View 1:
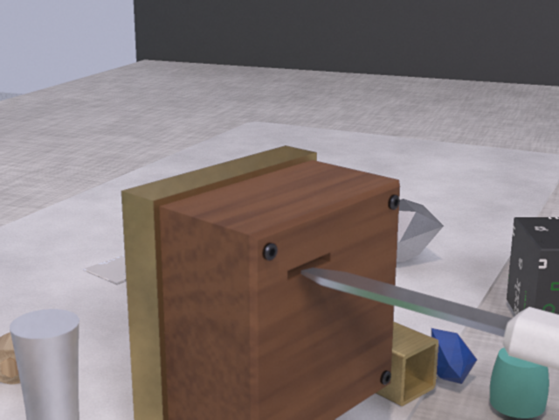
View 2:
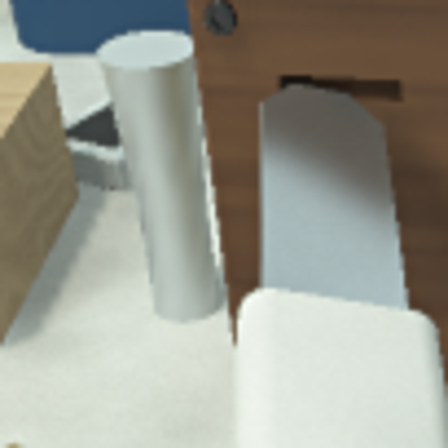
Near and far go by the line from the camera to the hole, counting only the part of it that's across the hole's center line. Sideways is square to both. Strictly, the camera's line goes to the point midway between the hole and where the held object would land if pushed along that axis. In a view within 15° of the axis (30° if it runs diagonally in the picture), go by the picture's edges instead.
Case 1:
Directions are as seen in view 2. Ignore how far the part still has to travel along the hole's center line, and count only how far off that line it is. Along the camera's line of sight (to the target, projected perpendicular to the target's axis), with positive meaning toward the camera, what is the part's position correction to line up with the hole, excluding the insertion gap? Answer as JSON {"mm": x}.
{"mm": 1.5}
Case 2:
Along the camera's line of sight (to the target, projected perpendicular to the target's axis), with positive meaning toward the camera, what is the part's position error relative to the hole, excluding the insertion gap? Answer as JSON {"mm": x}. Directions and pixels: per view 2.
{"mm": -1.5}
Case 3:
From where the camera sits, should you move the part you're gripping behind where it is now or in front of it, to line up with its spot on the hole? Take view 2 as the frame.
In front
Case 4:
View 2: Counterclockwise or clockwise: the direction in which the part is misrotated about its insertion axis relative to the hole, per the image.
clockwise
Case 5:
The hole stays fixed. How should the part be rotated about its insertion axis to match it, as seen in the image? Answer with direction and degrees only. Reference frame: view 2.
counterclockwise 16 degrees
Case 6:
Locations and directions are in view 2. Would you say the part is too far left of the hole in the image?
Yes
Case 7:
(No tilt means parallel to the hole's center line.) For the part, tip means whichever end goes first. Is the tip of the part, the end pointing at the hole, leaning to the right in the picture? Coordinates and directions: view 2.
No
